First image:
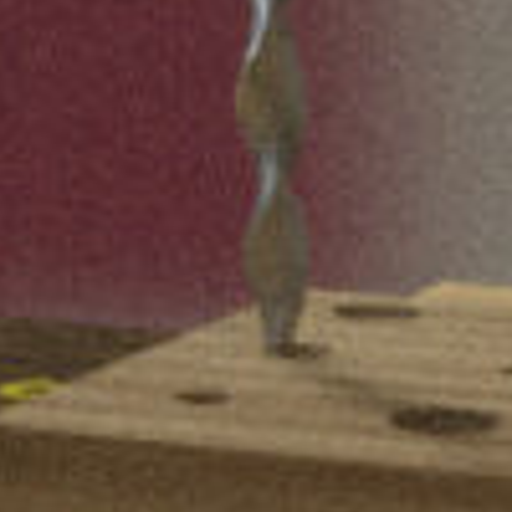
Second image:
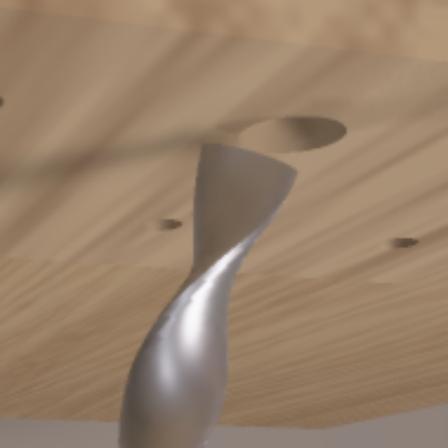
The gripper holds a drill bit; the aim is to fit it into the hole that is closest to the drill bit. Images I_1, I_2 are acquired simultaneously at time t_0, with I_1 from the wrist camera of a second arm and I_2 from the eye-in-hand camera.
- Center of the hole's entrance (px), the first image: [298, 350]
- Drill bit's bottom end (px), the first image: [279, 335]
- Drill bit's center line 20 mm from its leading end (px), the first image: [274, 199]
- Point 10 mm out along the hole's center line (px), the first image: [299, 277]
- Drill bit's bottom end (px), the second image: [250, 159]
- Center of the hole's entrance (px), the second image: [291, 135]
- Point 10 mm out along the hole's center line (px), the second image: [293, 243]
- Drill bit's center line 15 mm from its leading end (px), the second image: [199, 317]
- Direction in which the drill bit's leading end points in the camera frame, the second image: [0.31, -0.95, 0.06]
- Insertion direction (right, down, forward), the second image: [0.00, -1.00, 0.08]
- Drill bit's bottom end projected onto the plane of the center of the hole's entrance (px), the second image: [249, 127]
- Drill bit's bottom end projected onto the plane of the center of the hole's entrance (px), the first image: [279, 356]
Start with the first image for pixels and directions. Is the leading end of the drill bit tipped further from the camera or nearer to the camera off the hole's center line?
Further
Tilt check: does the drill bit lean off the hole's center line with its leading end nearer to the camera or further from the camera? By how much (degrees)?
18° further
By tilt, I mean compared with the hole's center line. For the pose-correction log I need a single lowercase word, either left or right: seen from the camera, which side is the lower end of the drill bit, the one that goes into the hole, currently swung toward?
right
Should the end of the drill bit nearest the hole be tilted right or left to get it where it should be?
left
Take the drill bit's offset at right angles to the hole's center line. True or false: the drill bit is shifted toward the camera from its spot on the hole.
True
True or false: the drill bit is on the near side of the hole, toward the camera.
True
